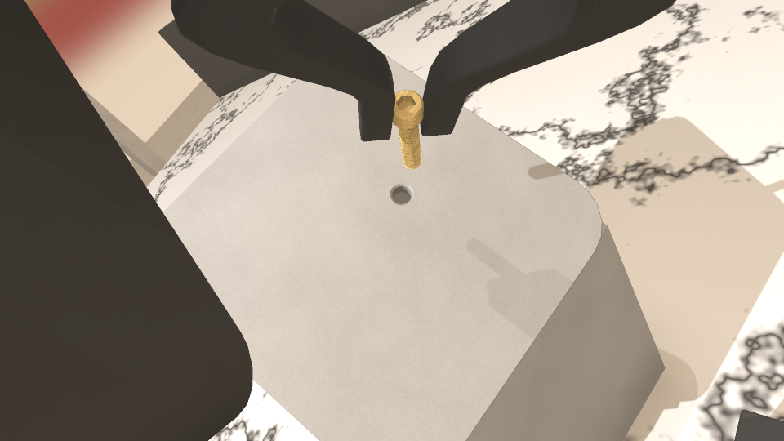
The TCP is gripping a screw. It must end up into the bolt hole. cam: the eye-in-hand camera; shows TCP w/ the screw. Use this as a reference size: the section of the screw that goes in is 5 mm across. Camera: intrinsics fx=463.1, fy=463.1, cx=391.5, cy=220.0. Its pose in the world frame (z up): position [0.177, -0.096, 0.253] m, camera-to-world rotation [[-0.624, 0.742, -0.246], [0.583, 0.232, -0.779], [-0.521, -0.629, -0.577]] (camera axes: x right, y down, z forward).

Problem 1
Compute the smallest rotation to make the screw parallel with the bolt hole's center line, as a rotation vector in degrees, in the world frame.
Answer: [-5, -1, 1]
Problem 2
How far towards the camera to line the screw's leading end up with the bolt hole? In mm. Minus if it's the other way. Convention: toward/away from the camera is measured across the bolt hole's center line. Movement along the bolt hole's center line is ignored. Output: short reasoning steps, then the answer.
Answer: Tip at [412, 161], bolt hole at [402, 194]
Gap along the axis ≈ 28.1 mm
Pushed straight in, it lands at [409, 199]
Its miss has a component of 4.8 px closer to the camera
Scale that way ≈ 2.8 px/mm
Offset = 4.8 / 2.8 = 1.7 mm
=> -1.7
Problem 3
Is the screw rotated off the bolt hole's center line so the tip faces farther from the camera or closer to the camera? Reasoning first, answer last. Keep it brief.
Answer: If it were straight, the screw would be seen about 26° from end-on
It's seen about 28° from end-on
Its tail end leans 28 - 26 = 2° farther from the camera, so its tip points closer to the camera
=> Closer
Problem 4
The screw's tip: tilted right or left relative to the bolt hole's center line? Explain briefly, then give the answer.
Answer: Tip at [412, 161]
20 mm back along its center line: [407, 120]
If it were straight, that would be at [414, 123]
The difference has a component of 7.0 px left
At about 4.29 px/mm, that's 7.0 / 4.29 = 1.6 mm
Its tail end leans asin(1.6 / 20) = 5° that way, so its tip points right
=> Right
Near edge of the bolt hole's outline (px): [401, 203]
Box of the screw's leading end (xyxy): [403, 153, 420, 169]
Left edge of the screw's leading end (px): [403, 161]
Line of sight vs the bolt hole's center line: 22 deg
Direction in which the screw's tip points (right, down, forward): [0.09, 0.36, 0.93]
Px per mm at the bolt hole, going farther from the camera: 2.8
